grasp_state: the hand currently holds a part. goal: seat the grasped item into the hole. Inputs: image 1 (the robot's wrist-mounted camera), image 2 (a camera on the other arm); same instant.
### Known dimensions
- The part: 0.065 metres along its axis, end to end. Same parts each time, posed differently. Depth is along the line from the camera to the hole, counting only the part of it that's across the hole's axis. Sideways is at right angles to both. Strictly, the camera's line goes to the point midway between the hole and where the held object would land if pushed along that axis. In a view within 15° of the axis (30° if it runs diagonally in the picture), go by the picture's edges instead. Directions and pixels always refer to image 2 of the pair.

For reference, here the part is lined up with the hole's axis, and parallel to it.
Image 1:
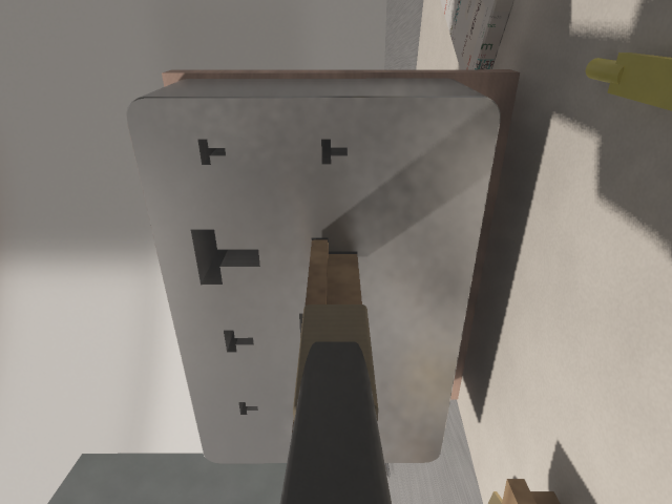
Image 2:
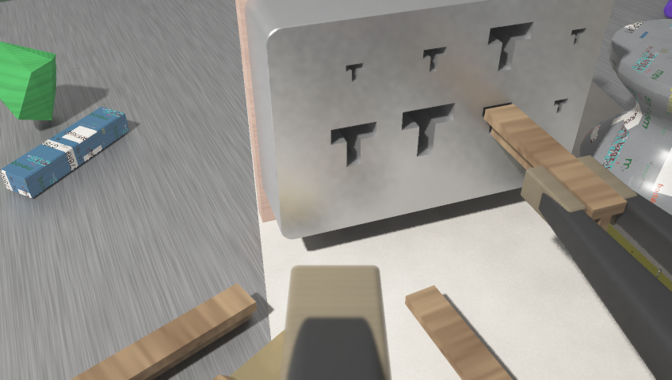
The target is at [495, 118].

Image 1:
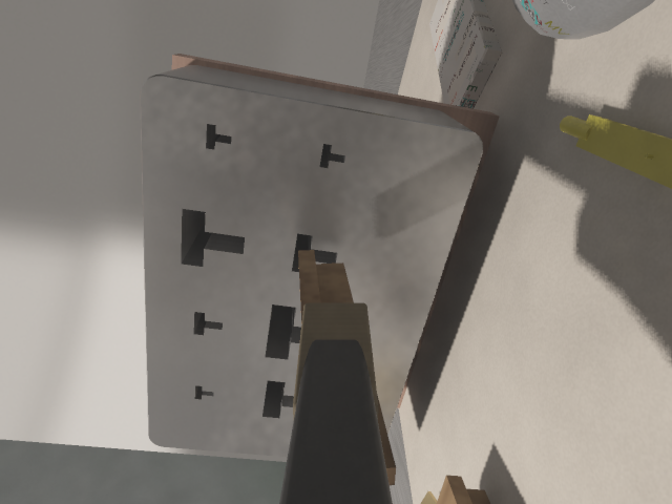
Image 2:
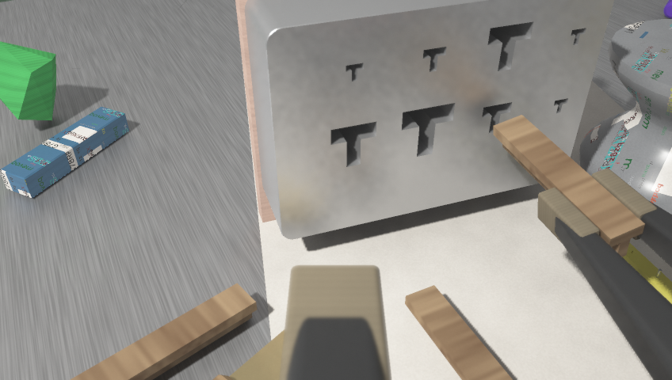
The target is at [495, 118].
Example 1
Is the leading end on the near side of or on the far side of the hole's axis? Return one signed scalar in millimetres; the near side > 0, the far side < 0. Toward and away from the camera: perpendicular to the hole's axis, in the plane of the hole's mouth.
-1.4
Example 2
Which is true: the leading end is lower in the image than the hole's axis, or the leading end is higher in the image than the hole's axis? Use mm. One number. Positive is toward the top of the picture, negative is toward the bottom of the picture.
-0.9
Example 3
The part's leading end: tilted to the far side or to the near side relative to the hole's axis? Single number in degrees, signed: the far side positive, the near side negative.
-4
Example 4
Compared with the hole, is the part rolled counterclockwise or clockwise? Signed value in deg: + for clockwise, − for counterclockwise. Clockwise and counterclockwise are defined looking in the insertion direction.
-10
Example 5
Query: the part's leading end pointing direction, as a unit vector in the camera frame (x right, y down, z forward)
[-0.36, -0.60, 0.71]
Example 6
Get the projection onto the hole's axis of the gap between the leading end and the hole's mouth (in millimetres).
8.6

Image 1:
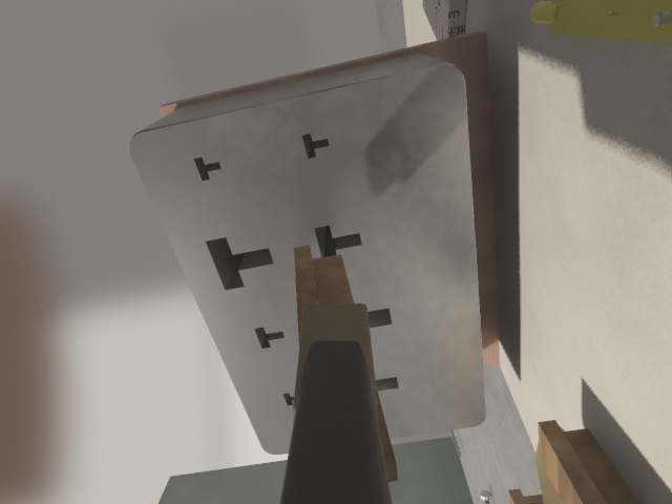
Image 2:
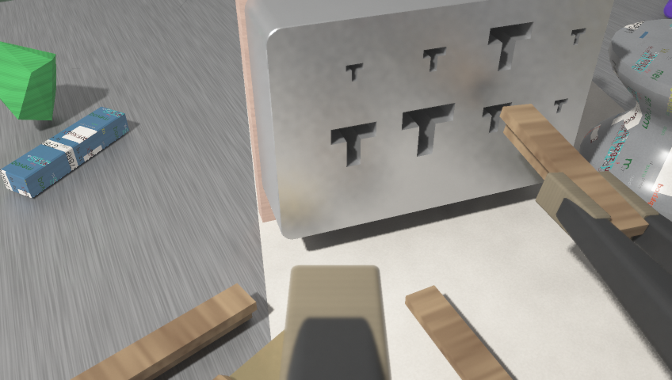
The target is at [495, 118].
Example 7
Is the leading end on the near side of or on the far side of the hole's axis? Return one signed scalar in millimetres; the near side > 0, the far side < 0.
3.9
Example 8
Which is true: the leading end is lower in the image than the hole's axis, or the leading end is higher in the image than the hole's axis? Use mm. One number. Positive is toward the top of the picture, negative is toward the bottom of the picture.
4.2
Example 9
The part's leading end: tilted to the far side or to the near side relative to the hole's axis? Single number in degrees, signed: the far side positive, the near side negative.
-5
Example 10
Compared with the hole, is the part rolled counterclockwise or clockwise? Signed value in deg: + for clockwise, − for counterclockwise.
5
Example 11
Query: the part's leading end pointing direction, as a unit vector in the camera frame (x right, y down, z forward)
[-0.32, -0.66, 0.68]
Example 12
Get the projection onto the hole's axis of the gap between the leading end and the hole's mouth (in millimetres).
10.4

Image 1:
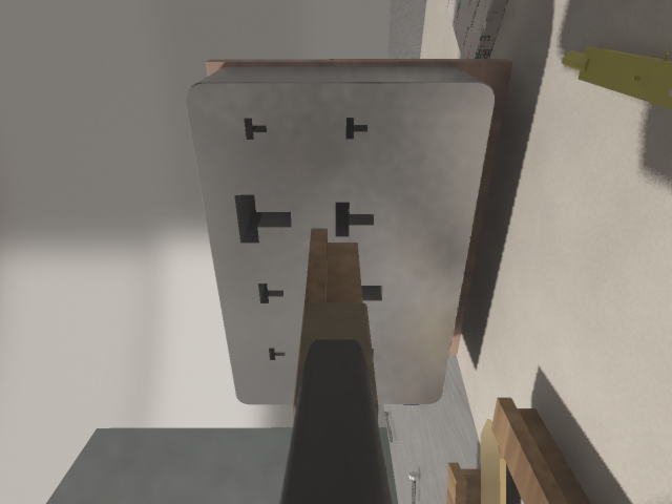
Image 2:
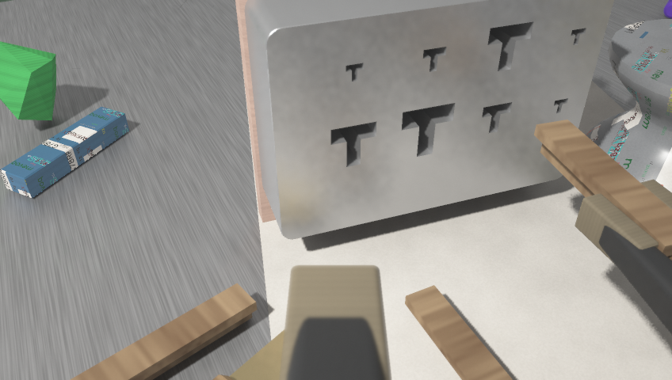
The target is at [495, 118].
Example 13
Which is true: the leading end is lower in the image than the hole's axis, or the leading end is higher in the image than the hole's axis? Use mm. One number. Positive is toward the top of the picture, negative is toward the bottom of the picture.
8.0
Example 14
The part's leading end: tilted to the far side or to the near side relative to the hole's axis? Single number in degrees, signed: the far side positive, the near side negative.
2
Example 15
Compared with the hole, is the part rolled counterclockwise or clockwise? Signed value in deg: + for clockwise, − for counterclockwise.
0
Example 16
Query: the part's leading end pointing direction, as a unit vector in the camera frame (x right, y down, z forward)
[-0.28, -0.58, 0.76]
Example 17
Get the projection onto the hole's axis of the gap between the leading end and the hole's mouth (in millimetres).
27.1

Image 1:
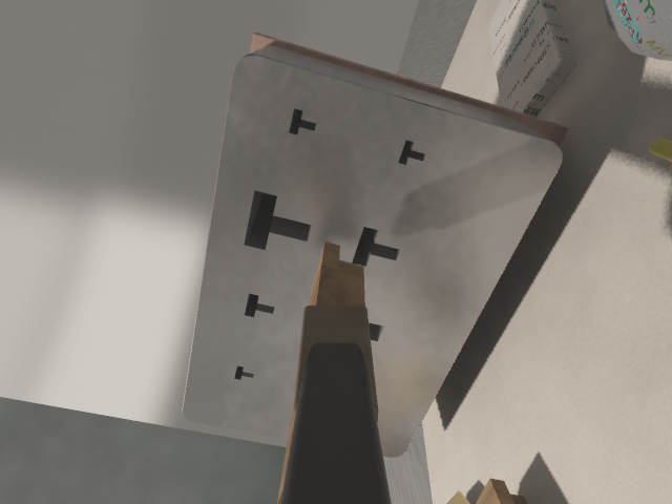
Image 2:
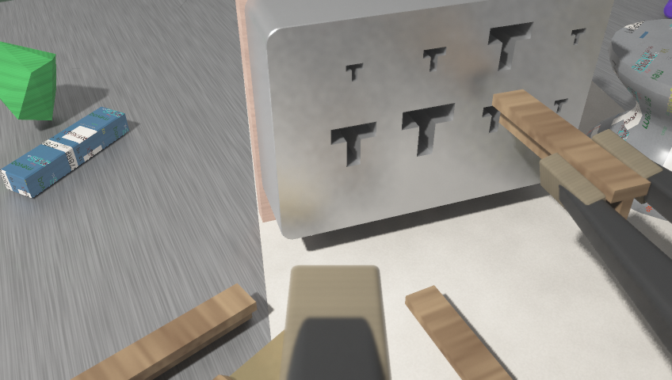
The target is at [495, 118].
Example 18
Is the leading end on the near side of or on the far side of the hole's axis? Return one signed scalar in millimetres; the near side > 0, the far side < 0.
9.8
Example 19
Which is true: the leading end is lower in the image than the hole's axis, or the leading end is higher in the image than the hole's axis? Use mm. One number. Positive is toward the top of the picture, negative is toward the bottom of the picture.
5.9
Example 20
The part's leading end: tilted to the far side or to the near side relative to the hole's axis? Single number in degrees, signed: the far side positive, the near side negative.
2
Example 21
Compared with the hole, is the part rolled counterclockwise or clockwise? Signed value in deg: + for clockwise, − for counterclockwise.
1
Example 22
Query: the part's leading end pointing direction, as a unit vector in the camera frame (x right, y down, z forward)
[-0.32, -0.54, 0.78]
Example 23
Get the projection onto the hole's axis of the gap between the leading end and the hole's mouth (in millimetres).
9.3
